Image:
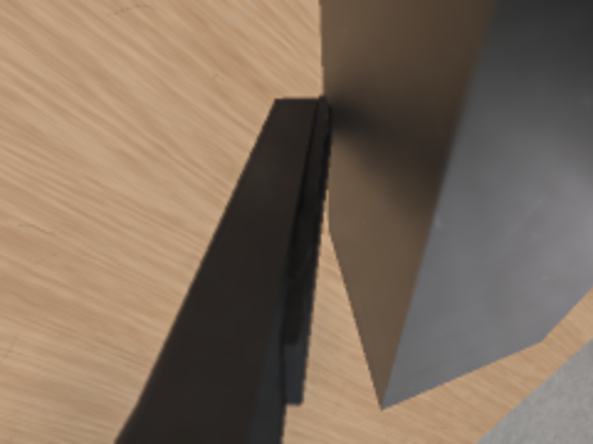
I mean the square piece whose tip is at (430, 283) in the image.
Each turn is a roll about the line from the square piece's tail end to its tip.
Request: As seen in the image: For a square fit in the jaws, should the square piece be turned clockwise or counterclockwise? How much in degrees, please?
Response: 19° clockwise
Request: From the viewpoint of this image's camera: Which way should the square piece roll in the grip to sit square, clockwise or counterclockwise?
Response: clockwise
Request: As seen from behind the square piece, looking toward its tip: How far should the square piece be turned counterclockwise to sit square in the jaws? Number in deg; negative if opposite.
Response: -19
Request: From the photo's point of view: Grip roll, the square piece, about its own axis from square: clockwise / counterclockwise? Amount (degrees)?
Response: 19° counterclockwise
